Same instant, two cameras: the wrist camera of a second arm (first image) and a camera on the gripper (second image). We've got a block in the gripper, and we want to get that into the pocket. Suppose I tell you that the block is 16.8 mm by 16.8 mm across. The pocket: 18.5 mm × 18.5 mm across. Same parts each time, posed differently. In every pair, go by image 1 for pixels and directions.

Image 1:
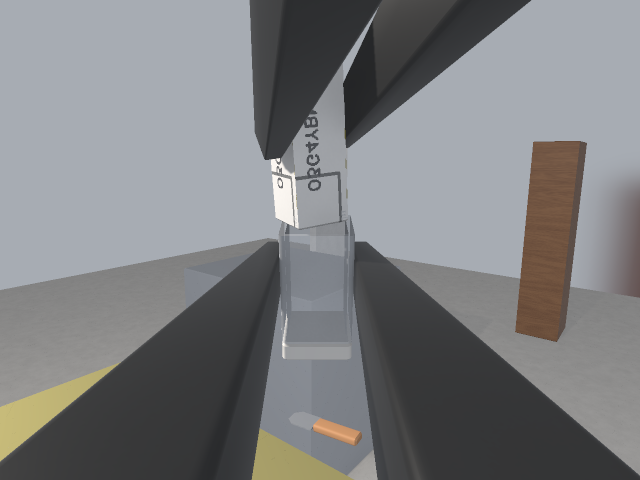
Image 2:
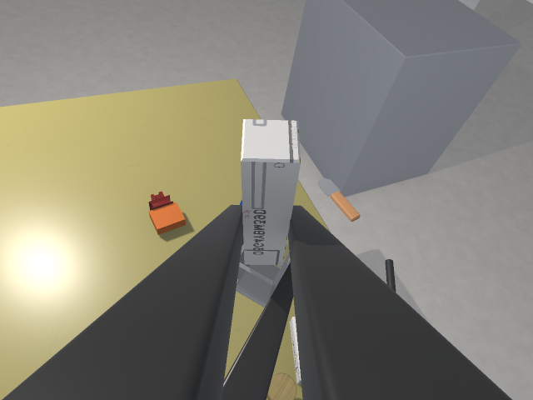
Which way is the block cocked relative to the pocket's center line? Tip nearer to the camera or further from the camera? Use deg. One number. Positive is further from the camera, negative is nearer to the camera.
-2

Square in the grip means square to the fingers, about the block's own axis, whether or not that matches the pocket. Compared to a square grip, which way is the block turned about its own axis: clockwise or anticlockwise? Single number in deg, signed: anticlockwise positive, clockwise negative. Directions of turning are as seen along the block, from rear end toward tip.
0

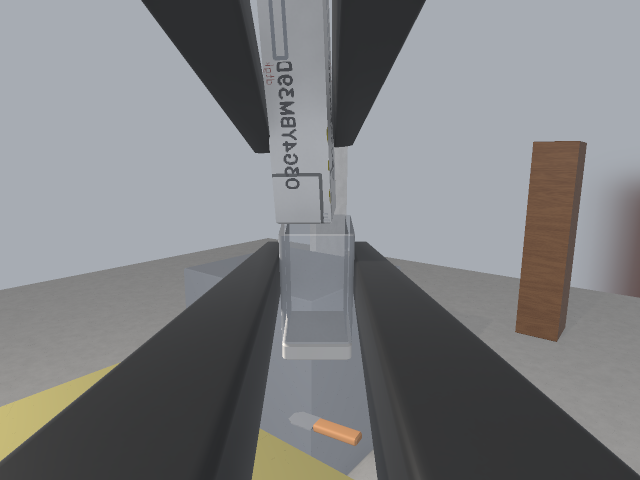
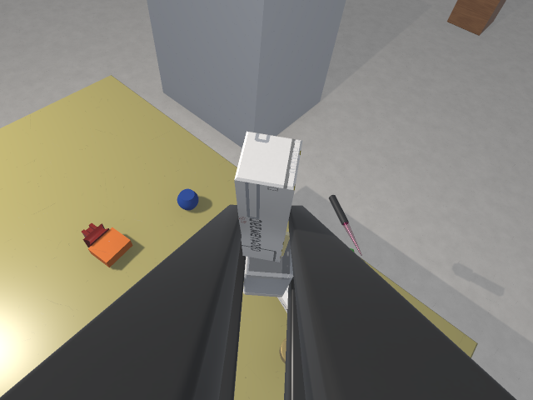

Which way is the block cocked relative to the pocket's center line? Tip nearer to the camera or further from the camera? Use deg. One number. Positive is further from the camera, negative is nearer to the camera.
1

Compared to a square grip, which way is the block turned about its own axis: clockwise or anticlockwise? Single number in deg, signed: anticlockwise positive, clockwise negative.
-10

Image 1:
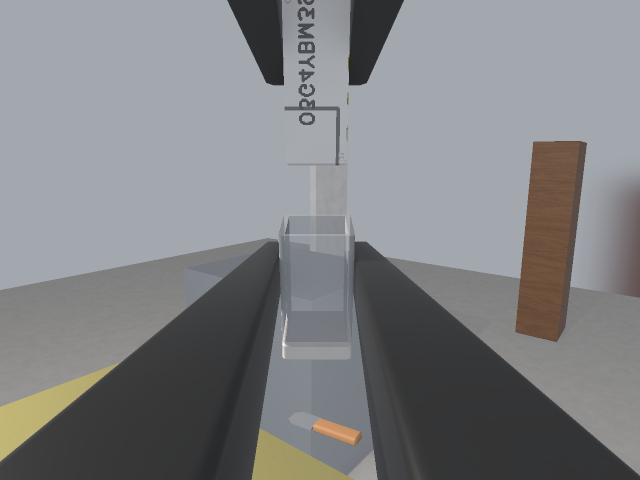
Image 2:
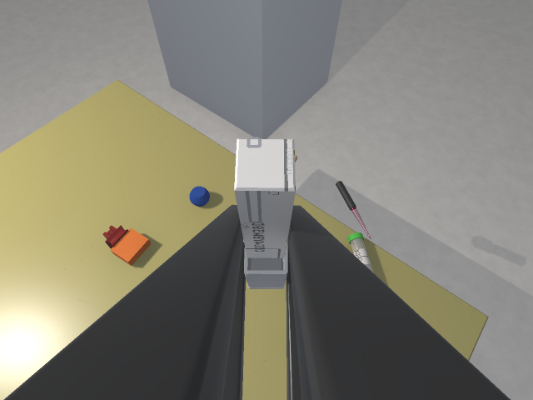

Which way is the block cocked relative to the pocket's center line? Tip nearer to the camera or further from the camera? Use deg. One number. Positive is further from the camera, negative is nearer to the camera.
0

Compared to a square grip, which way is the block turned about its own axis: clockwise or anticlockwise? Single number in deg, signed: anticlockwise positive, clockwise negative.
0

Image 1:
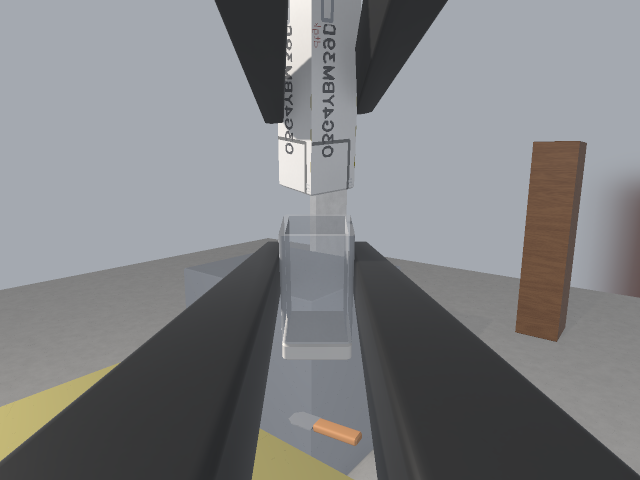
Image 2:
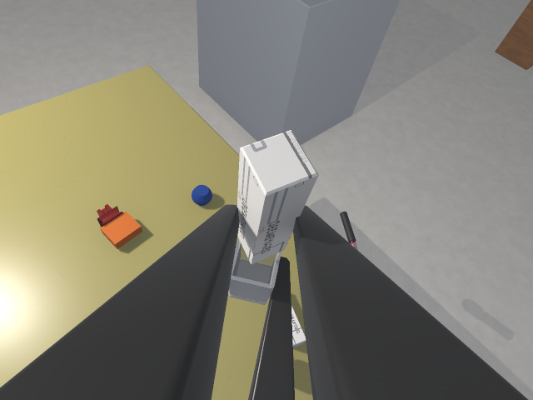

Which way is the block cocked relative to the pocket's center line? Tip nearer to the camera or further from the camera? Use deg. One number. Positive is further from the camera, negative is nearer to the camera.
1

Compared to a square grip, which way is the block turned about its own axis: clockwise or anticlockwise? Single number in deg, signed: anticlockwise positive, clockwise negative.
26

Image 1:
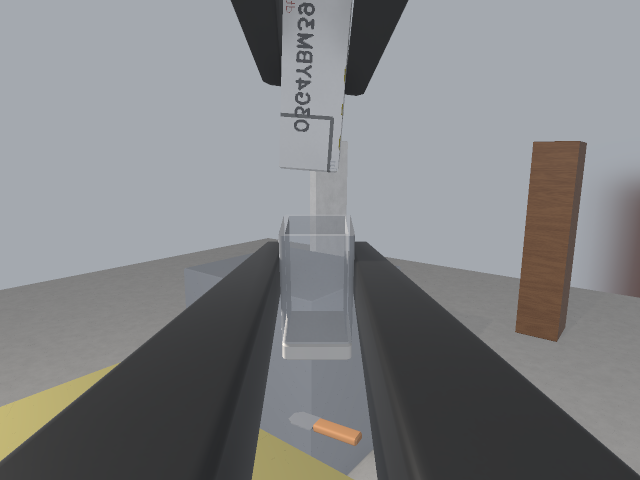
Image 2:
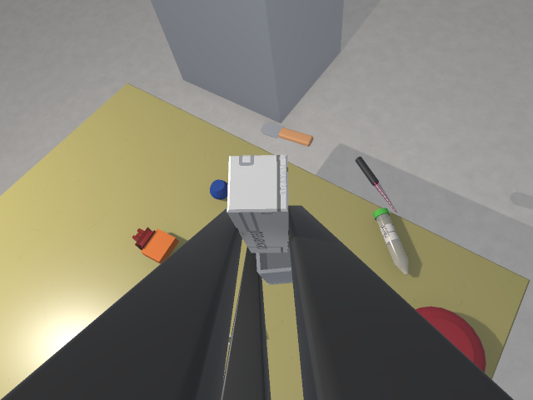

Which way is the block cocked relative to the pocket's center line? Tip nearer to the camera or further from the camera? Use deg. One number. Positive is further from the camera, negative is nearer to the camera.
4

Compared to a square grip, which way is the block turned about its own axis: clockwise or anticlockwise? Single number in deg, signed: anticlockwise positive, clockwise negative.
0
